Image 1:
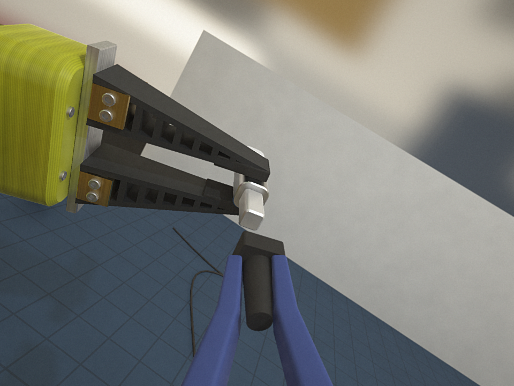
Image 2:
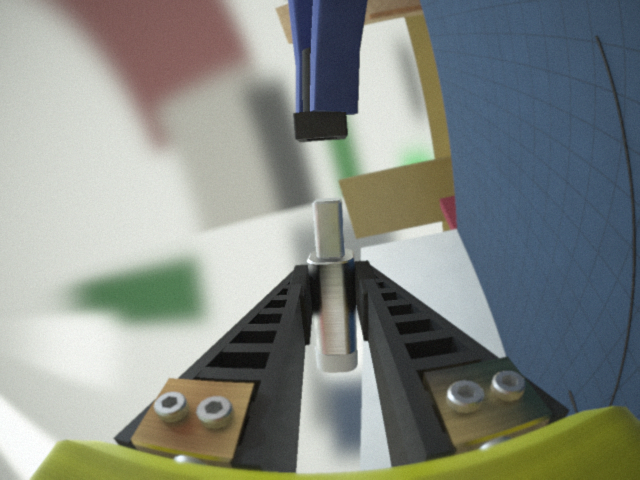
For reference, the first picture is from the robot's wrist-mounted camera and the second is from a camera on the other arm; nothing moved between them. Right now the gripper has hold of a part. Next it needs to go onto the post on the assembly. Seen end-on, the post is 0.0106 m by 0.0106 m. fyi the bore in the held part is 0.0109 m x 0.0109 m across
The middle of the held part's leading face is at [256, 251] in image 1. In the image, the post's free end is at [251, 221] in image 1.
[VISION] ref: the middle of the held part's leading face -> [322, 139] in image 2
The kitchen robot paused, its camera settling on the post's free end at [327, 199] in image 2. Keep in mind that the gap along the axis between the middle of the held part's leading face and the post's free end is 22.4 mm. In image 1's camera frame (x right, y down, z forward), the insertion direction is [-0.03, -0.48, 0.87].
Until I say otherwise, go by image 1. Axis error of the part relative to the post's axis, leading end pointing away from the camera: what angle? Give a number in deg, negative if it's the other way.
0
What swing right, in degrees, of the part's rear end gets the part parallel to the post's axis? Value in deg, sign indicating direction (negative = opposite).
0
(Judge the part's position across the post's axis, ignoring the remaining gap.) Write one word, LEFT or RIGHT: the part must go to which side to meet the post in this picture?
LEFT
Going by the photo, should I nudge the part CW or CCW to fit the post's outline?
Nudge it 4° CW.
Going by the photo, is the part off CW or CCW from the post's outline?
It's off 4° CCW.
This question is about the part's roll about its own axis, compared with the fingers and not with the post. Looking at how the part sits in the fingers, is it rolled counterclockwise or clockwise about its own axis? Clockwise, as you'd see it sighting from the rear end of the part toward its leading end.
clockwise
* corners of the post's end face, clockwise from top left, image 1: [247, 210], [263, 217], [255, 230], [239, 224]
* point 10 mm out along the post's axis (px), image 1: [252, 233]
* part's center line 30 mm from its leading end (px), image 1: [259, 309]
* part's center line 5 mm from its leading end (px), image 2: [321, 125]
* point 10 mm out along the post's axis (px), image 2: [325, 172]
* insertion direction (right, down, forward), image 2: [0.07, 0.96, 0.25]
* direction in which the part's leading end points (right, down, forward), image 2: [0.07, 0.96, 0.25]
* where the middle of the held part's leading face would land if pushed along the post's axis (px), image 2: [326, 199]
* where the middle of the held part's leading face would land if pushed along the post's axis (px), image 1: [254, 221]
